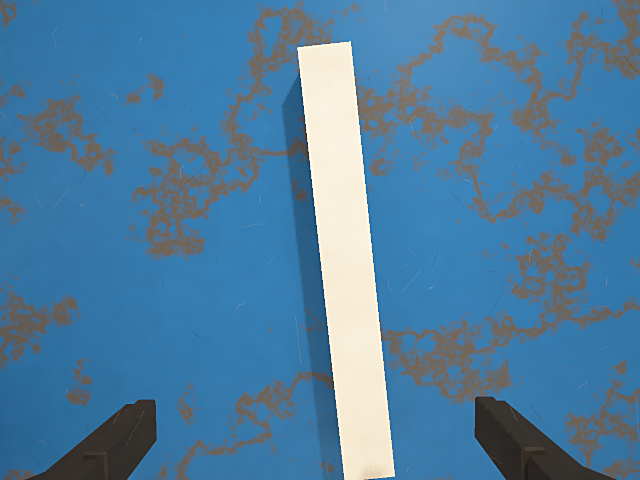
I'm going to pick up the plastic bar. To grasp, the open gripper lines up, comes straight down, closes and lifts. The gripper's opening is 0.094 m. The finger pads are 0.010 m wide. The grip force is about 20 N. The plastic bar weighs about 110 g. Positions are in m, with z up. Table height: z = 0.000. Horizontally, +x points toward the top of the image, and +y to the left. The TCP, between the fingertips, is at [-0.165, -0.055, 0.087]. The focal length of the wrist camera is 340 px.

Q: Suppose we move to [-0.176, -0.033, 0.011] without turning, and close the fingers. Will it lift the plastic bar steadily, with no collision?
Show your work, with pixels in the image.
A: Open fingertips: [184, 356] and [365, 354]
Their height above the table: 0.011 m
Way in: a finger hits the plastic bar at [379, 353].
Answer: No
